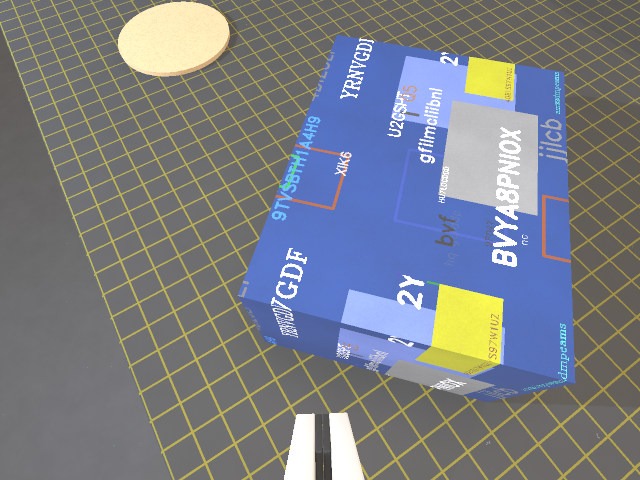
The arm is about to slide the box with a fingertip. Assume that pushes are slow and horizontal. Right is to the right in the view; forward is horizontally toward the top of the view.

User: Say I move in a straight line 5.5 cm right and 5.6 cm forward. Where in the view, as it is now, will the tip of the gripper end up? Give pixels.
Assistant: (450, 280)

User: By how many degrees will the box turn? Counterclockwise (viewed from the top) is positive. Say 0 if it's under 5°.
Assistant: 13
